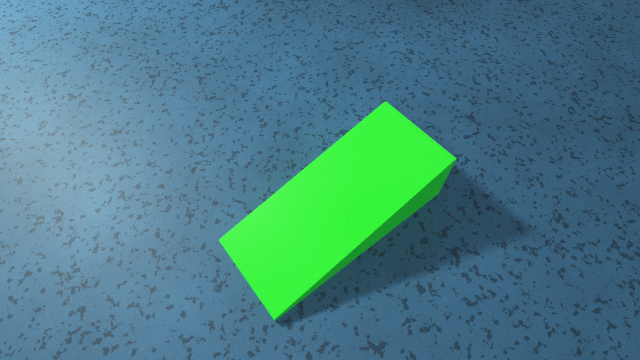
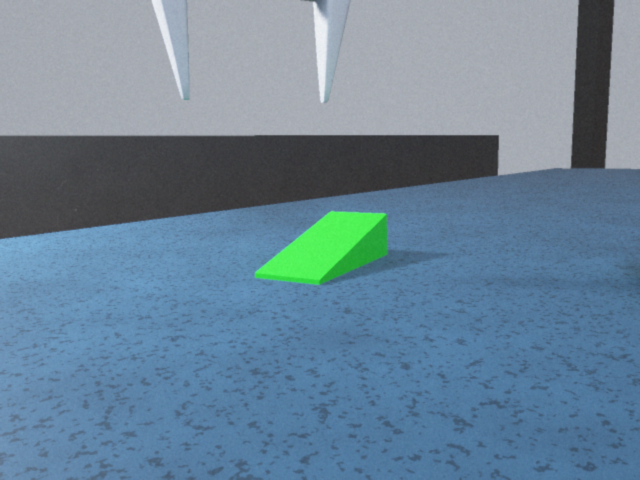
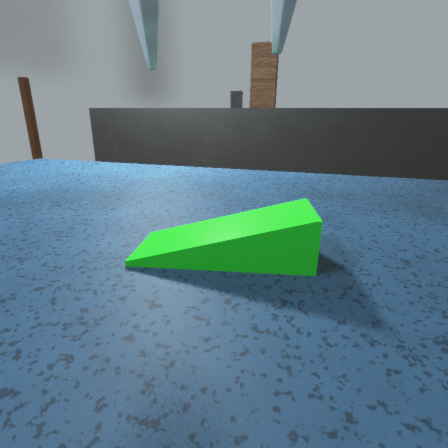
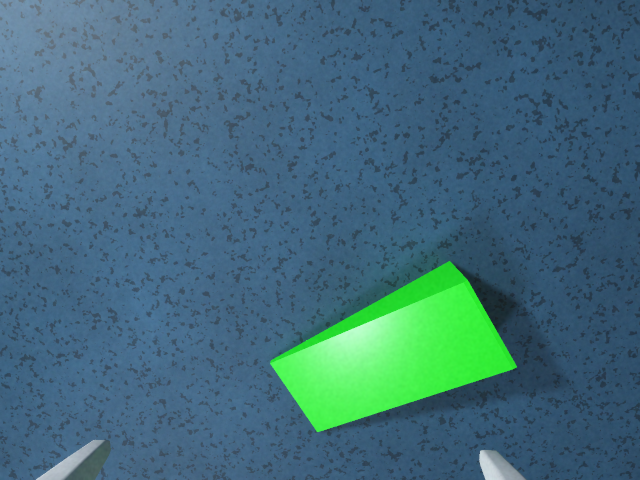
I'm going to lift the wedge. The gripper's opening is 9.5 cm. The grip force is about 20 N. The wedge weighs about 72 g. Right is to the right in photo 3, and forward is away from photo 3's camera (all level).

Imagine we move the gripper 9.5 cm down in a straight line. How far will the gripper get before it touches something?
About 8.6 cm
